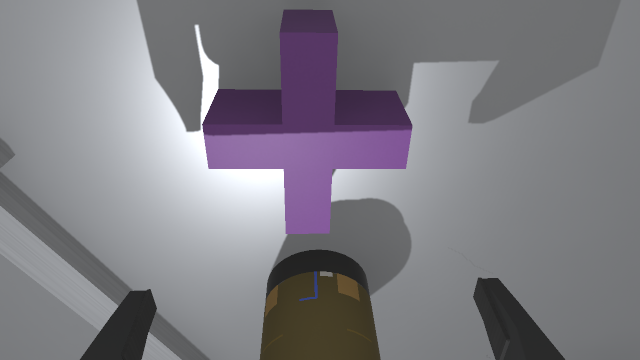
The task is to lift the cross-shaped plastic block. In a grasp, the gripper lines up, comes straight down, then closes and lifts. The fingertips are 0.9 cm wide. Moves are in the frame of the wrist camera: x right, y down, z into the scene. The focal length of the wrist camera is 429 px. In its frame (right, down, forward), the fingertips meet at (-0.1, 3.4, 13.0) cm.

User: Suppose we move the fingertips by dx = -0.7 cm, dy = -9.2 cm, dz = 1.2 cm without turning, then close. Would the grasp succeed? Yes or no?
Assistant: Yes

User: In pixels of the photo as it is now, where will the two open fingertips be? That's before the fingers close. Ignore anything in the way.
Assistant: (145, 8) and (439, 1)

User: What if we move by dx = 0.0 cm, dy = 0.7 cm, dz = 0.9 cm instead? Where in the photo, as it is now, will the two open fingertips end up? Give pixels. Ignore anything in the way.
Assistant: (164, 314) and (465, 303)

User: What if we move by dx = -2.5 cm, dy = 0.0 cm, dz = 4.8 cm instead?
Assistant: (139, 266) and (373, 258)

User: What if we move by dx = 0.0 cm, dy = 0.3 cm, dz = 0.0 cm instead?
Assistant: (154, 308) and (475, 296)

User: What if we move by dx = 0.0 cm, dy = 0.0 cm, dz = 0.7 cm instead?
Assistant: (162, 292) and (467, 281)
